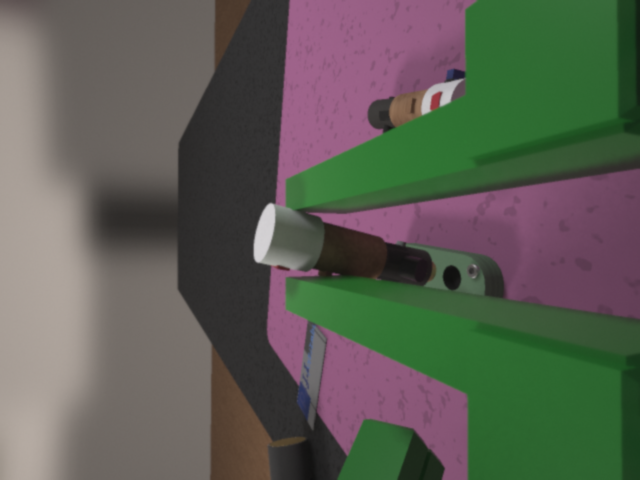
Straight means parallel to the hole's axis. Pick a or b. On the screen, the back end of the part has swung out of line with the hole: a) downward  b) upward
b
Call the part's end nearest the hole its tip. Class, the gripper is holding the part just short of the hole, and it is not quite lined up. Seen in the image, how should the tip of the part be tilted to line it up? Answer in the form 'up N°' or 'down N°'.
up 12°
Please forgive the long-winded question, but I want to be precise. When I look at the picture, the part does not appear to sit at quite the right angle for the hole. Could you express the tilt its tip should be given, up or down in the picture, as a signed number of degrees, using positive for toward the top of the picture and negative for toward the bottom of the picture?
+12°
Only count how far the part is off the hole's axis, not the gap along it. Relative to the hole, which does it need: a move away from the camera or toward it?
away
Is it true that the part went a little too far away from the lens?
No
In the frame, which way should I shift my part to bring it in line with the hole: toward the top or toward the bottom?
bottom
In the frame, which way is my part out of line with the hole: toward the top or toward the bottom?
top
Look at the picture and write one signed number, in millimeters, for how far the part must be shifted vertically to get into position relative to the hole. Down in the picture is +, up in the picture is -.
+2.9 mm
